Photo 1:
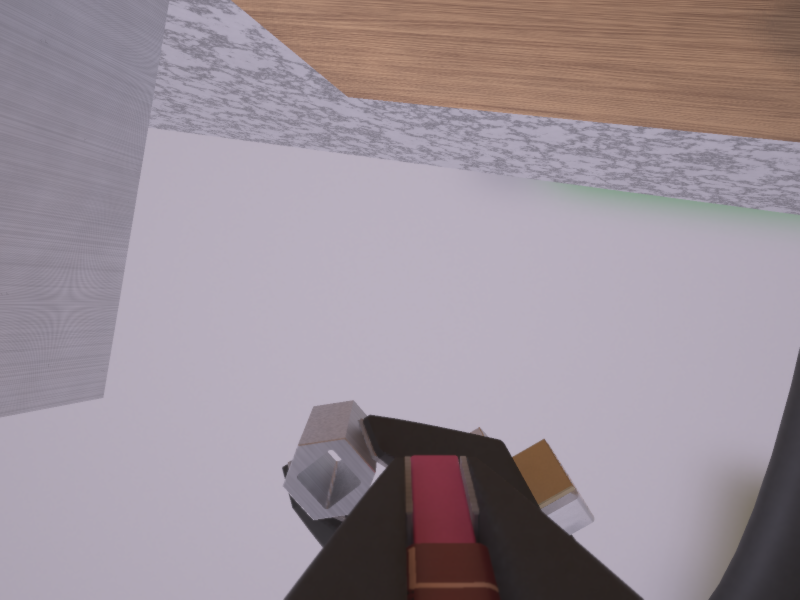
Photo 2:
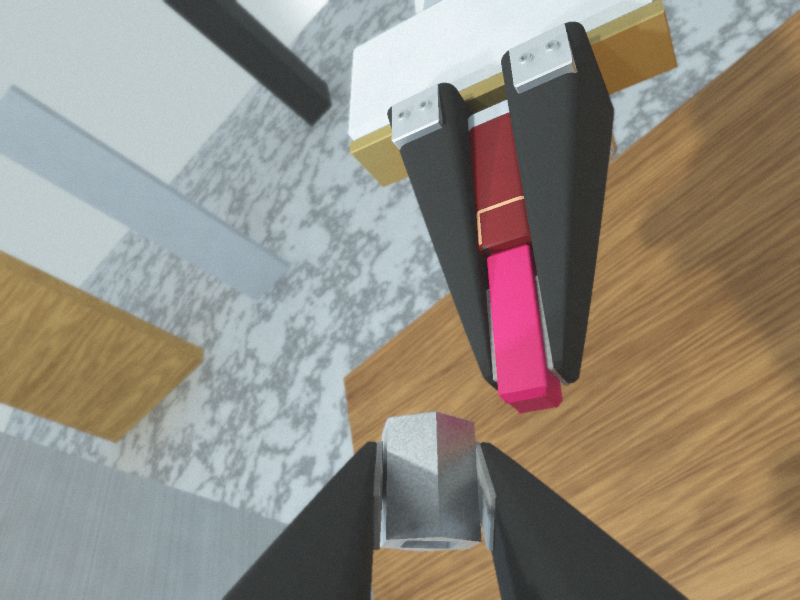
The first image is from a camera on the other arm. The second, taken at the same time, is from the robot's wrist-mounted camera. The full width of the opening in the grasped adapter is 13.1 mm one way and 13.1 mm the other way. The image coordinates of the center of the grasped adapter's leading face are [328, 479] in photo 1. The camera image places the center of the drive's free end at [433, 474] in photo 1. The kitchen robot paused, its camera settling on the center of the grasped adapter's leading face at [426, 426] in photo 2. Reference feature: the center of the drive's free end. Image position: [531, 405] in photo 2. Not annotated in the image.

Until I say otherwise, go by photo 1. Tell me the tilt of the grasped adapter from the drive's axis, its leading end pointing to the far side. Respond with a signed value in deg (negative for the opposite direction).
0

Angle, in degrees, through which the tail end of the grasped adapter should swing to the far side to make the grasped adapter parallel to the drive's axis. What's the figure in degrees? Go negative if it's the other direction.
0

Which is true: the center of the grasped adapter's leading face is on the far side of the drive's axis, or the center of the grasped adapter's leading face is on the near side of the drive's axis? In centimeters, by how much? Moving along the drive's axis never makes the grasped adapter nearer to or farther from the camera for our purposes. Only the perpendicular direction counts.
Far side, 0.43 cm

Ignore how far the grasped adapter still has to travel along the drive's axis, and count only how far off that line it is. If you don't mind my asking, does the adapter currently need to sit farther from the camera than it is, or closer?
closer

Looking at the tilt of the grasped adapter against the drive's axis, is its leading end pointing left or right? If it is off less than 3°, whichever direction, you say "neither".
neither
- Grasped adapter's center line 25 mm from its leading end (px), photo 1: [338, 441]
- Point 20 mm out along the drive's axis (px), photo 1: [429, 443]
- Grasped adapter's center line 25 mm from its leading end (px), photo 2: [429, 526]
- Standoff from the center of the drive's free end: 0.15 cm
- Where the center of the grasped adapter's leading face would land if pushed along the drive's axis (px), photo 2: [426, 421]
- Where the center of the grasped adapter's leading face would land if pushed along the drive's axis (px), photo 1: [328, 482]
